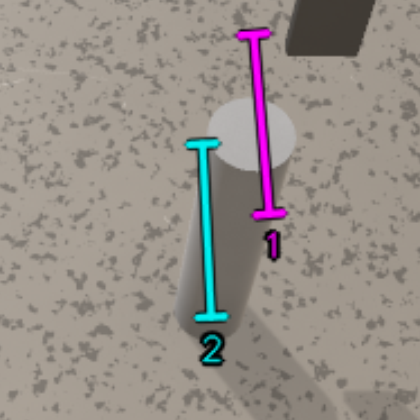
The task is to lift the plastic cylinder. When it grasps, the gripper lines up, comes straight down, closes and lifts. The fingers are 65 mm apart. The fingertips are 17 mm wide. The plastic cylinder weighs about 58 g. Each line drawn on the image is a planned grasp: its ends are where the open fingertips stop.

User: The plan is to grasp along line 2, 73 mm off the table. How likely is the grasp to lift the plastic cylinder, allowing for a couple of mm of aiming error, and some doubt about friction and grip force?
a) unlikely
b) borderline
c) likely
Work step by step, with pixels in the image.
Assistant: Open fingertips: [202, 143] and [211, 317]
Way in: clear.
The fingers overlap it by 45 mm from their tips.
Width at the pads: 27 mm
Once gripped, the pads press on it about 10° from head-on.
Weight: about 58 g
Center of mass: [228, 231], 8 mm horizontally from the middle of where it's gripped
The pads can hold that.
Answer: c
